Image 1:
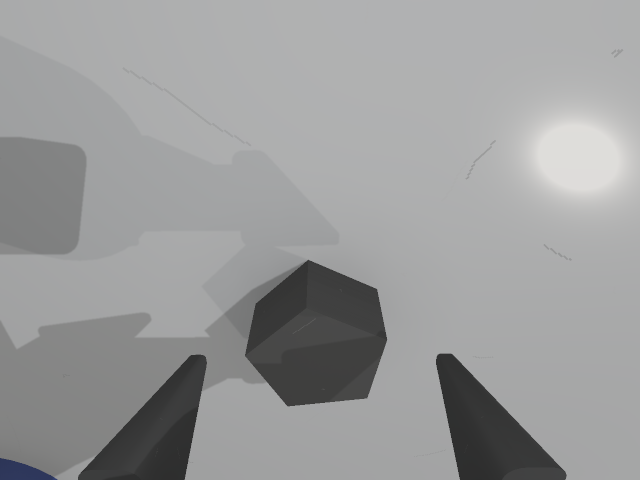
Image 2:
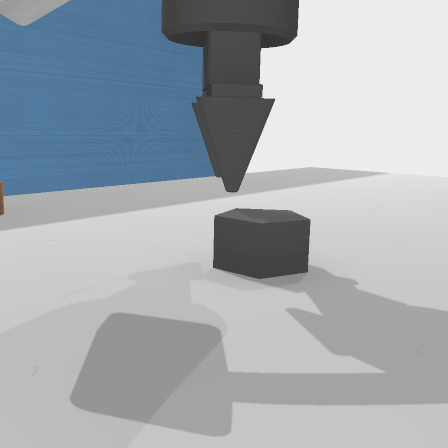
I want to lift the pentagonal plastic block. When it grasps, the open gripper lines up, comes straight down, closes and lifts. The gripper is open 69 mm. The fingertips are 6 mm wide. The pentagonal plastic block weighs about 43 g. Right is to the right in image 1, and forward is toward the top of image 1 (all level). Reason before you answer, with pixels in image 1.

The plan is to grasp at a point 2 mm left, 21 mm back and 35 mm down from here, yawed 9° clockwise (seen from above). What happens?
Open fingertips: [227, 319] and [398, 338]
Their height above the table: 10 mm
Way in: clear.
The fingers overlap it by 18 mm from their tips.
Width at the pads: 47 mm
Once gripped, the pads press on it head-on.
Weight: about 43 g
Center of mass: [318, 335], 4 mm horizontally from the middle of where it's gripped
The pads can hold that.
Answer: It's held firmly, and lifts cleanly.
